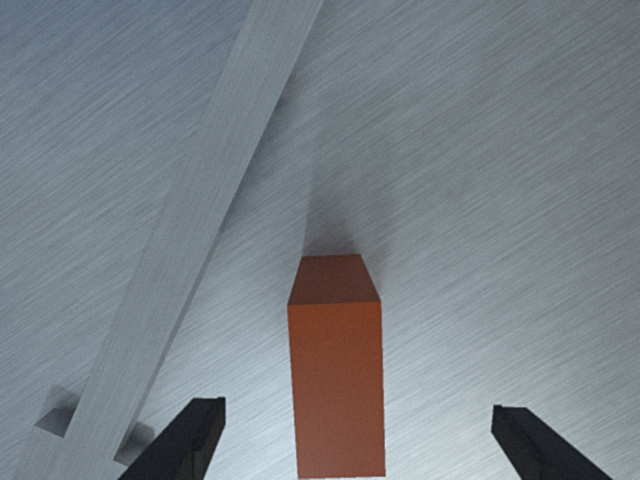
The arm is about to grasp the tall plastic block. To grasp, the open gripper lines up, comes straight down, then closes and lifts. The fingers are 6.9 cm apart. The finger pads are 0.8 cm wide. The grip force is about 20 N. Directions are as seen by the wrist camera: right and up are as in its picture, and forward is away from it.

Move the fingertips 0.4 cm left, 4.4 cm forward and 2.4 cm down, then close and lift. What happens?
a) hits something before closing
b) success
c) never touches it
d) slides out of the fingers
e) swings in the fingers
b

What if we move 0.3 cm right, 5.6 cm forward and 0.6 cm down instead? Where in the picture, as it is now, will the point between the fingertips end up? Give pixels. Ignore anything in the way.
(353, 367)

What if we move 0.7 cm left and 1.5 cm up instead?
(330, 355)

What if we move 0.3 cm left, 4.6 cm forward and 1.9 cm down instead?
(337, 412)

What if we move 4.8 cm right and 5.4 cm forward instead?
(467, 355)
